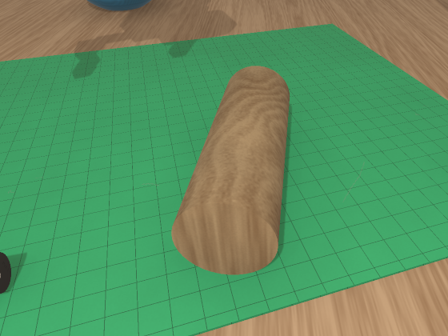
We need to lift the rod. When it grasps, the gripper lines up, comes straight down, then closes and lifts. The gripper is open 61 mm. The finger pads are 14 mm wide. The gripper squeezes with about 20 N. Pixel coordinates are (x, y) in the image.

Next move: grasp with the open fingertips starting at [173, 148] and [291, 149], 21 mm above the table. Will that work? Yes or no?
Yes
